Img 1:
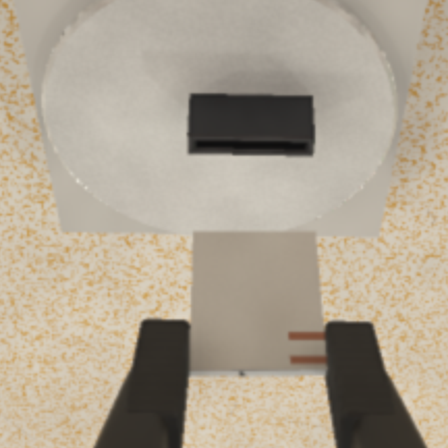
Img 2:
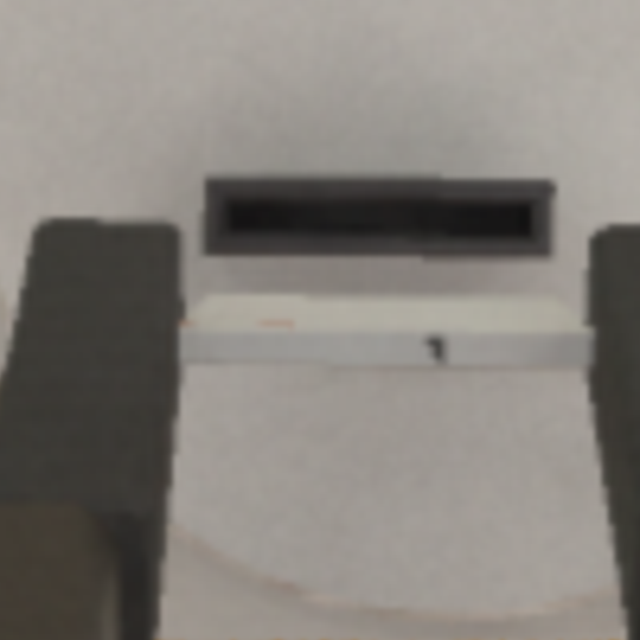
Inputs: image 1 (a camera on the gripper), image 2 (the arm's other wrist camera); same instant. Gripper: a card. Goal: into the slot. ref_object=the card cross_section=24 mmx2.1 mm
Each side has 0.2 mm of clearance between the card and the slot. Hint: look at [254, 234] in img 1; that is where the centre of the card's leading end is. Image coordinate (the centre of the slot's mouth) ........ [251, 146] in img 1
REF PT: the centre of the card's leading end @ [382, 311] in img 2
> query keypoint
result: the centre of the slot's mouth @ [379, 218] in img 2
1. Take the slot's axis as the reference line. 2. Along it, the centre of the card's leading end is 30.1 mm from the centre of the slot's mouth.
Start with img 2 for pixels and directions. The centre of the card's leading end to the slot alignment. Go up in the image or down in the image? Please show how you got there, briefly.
Leading end at [382, 311], slot at [379, 218]
Gap along the axis ≈ 30.1 mm
Pushed straight in, it lands at [373, 286]
Its miss has a component of 67.9 px down in the image
Scale that way ≈ 12.59 px/mm
Offset = 67.9 / 12.59 = 5.4 mm
Answer: Up

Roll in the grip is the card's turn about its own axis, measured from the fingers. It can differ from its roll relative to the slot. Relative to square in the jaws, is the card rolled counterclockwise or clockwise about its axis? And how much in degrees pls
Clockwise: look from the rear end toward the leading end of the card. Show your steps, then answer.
Across its leading end, its midline runs from [208, 310] to [557, 313]
Square in the fingers, that would run from [208, 310] to [557, 313]
So it's rolled about 0°
Answer: 0°
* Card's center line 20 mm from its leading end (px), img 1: [256, 317]
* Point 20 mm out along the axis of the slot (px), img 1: [251, 214]
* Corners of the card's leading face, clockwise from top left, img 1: [192, 230], [315, 230], [314, 237], [192, 237]
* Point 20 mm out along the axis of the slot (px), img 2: [386, 228]
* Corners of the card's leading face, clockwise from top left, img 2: [208, 294], [557, 298], [557, 329], [207, 325]
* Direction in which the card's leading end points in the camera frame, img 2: [-0.03, 0.02, 1.00]
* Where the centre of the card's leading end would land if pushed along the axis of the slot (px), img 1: [253, 128]

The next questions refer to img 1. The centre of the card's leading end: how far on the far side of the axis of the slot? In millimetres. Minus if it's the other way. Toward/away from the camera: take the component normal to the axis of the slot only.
-5.4

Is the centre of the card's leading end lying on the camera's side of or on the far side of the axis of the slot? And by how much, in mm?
5.4 mm to the camera's side
